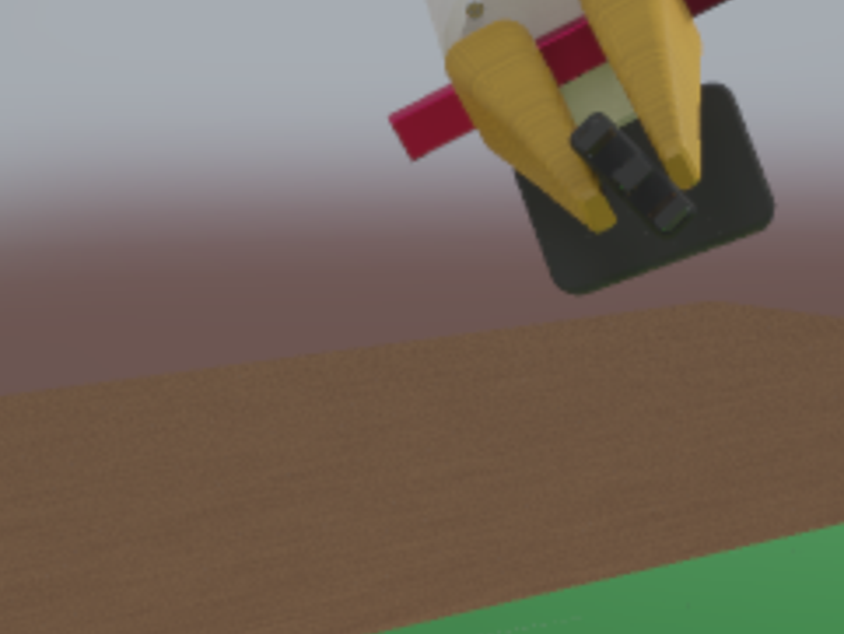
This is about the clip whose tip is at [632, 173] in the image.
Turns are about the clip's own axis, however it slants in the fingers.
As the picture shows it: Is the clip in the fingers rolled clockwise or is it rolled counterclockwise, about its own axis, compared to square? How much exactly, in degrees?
17° counterclockwise

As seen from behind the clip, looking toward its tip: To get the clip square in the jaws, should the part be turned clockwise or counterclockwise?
counterclockwise
